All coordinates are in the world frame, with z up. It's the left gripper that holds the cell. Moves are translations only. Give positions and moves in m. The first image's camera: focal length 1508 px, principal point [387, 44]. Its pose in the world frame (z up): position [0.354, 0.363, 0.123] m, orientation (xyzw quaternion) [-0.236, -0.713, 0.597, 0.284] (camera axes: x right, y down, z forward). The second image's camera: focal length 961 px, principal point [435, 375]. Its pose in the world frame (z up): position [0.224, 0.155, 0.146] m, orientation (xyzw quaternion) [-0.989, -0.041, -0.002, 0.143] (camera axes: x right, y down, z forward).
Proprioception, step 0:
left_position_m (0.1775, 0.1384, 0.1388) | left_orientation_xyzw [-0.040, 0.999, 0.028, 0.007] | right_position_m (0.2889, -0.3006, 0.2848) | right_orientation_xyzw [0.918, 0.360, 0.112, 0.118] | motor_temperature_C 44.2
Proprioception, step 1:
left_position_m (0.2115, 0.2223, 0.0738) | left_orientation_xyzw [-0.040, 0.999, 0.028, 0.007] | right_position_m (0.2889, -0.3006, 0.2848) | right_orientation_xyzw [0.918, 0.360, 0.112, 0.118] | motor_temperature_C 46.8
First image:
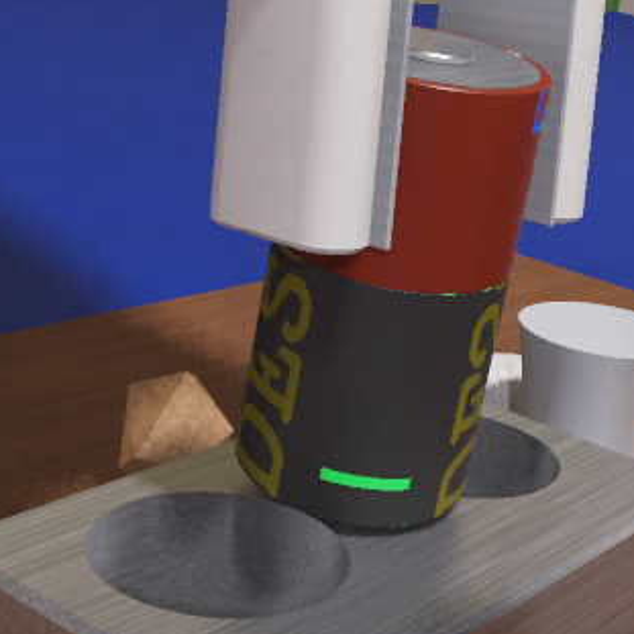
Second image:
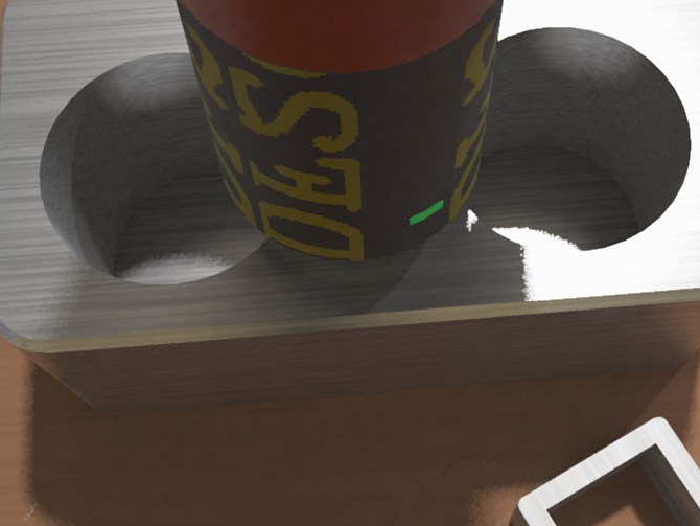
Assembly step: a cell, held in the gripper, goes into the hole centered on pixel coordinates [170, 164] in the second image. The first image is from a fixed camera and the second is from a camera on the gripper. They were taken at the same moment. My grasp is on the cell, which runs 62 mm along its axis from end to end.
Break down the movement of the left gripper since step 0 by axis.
(0.0340, 0.0839, -0.0650)
